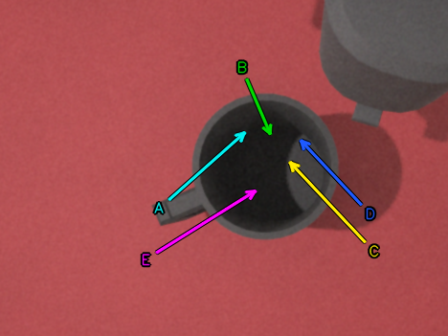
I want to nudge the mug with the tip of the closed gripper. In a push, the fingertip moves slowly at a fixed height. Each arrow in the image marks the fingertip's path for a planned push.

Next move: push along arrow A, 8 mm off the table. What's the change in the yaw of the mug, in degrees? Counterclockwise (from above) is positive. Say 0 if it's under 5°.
-37
